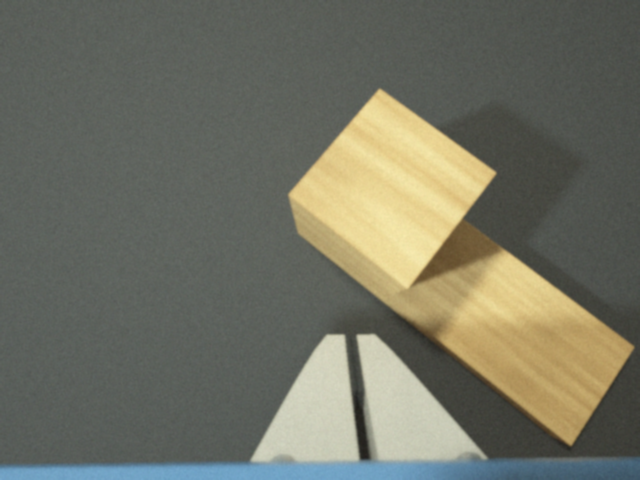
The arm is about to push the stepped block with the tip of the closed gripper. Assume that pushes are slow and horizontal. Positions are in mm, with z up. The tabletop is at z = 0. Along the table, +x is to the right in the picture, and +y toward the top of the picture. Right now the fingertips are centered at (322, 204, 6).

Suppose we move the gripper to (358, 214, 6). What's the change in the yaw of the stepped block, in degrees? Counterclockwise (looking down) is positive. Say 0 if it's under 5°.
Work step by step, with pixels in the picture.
The push goes from (350, 342) to (457, 311).
In the picture, it goes mostly right.
The center of mass is at (419, 245). Projected to the push's height, it's at (410, 251).
The push's line passes below the center of mass.
Pushing right, below the center of mass, turns it counterclockwise.
Answer: 22
